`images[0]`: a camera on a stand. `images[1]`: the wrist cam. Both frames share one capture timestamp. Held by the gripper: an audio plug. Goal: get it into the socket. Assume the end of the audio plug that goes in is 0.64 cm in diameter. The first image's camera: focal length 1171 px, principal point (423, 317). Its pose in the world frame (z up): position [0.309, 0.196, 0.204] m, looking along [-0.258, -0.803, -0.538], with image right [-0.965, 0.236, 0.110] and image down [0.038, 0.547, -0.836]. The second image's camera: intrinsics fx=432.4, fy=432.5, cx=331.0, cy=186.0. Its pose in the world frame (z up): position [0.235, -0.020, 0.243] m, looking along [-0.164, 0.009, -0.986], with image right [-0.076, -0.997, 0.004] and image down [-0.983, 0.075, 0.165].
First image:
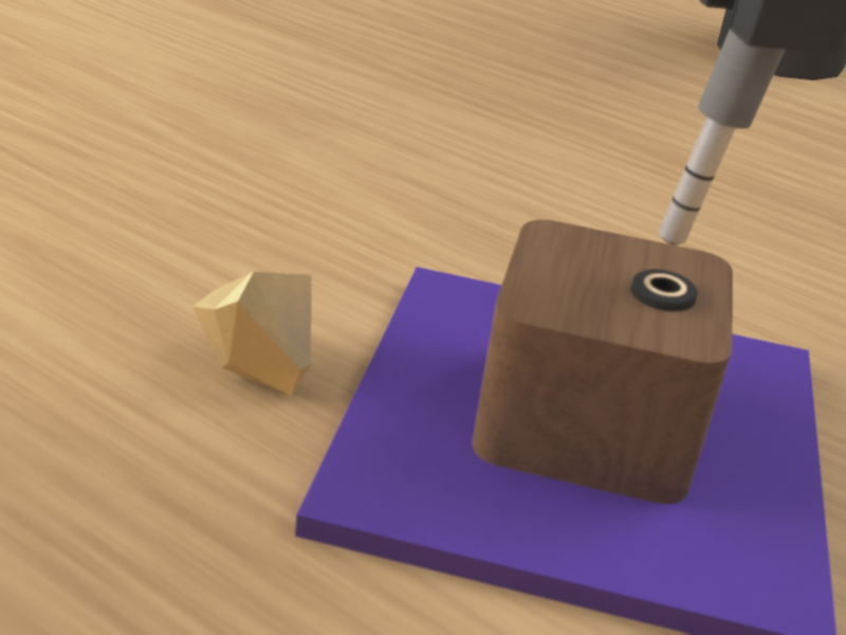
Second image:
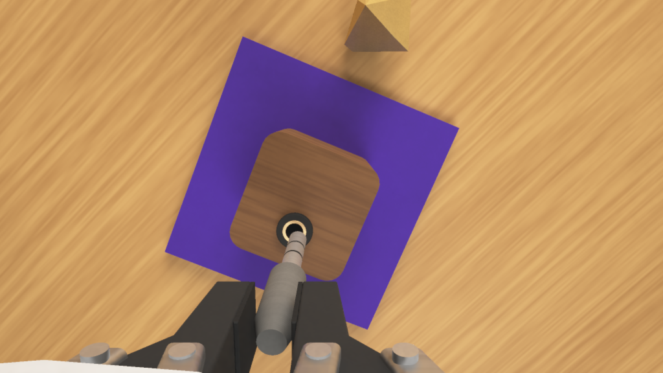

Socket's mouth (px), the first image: (665, 284)
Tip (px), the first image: (670, 239)
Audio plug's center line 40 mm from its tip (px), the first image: (743, 70)
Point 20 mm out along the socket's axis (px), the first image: (686, 204)
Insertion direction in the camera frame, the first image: [-0.11, 0.84, 0.54]
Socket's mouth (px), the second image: (294, 231)
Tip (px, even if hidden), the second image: (298, 238)
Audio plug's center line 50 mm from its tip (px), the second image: (278, 317)
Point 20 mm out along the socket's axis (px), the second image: (289, 247)
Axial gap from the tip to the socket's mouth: 10 mm
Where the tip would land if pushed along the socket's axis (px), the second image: (300, 230)
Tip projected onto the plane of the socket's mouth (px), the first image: (660, 279)
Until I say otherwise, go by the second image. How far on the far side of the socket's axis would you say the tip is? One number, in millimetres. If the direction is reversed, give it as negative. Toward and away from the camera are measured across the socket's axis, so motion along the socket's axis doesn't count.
-1
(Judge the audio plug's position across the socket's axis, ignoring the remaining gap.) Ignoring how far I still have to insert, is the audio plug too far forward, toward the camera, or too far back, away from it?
It's too far forward.
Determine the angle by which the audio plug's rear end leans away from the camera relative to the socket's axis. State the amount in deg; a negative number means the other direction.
8
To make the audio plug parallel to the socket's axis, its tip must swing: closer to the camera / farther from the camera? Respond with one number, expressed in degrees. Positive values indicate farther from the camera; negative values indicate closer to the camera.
8
